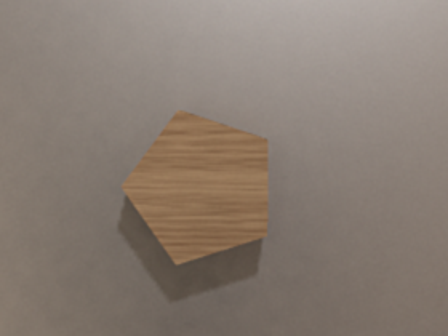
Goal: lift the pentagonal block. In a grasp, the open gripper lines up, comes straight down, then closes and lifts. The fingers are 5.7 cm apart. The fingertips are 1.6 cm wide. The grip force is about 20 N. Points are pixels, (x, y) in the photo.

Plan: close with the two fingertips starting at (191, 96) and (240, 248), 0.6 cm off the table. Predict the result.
It's held firmly, and lifts cleanly.
